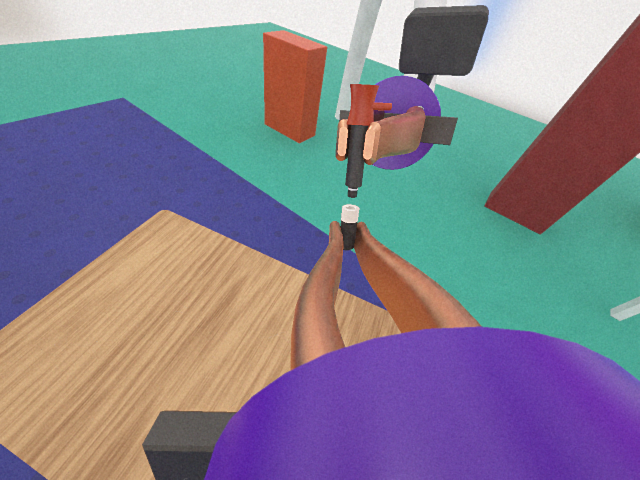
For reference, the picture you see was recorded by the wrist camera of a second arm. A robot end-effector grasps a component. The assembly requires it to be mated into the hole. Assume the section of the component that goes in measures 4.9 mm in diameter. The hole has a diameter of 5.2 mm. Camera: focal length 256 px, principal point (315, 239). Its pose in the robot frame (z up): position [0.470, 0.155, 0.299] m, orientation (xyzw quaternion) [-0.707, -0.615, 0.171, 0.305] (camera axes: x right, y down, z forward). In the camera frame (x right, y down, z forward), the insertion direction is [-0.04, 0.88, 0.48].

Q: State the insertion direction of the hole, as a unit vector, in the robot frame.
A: [0.36, 0.01, -0.93]

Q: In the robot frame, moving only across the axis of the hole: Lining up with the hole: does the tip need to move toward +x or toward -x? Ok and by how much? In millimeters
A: -x, 0.1 mm

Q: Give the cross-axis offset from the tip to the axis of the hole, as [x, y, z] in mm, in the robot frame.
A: [-0.1, 0.1, 0.0]
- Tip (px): (352, 196)
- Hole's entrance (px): (350, 207)
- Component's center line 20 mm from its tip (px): (356, 155)
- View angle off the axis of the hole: 69 degrees
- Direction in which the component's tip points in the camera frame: [-0.04, 0.88, 0.48]

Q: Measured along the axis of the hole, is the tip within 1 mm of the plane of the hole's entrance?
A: No
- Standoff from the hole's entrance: 6.2 mm
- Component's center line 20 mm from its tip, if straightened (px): (356, 155)
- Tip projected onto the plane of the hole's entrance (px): (350, 207)
